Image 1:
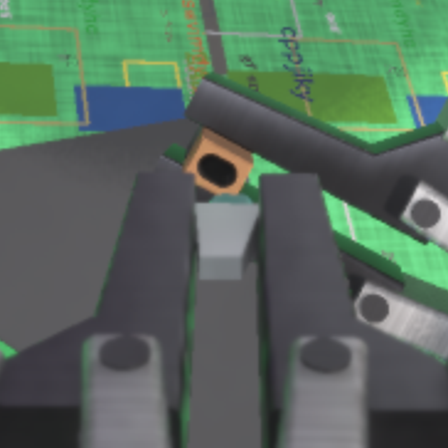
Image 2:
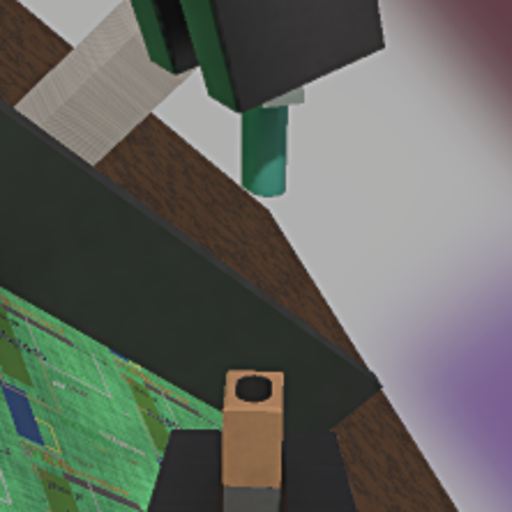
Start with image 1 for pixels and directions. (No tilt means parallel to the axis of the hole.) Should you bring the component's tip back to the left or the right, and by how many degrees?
The left, 1.8°
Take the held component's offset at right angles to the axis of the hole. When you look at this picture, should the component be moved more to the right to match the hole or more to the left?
left
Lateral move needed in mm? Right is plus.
-2 mm
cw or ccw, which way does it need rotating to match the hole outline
cw
